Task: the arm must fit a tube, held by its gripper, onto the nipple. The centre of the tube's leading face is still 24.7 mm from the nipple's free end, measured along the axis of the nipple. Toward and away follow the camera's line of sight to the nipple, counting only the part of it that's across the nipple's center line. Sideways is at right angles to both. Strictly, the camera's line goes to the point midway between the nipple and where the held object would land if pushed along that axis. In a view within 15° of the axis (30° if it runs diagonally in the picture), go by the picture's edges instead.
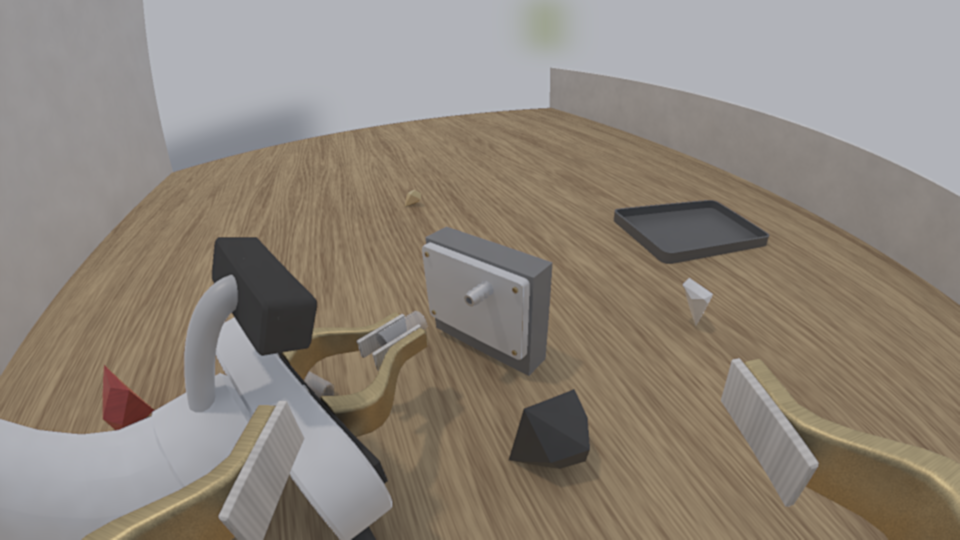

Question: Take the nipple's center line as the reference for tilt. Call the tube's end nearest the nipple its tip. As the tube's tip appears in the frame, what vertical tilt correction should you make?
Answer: Tip tilted up
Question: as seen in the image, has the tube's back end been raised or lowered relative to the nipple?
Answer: it's been raised.
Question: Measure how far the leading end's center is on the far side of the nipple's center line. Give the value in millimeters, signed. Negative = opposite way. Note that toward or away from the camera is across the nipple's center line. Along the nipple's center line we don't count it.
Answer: +17.7
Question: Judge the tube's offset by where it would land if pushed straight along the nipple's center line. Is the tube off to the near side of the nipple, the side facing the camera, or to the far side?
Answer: far
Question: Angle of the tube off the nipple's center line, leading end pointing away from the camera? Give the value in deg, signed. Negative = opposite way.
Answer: -2
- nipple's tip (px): [469, 300]
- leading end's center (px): [420, 320]
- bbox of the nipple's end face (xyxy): [464, 295, 474, 306]
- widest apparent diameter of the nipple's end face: 13 px
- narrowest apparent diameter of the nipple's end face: 8 px
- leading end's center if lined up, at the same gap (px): [440, 321]
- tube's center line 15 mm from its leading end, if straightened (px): [401, 333]
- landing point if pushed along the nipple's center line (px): [448, 301]
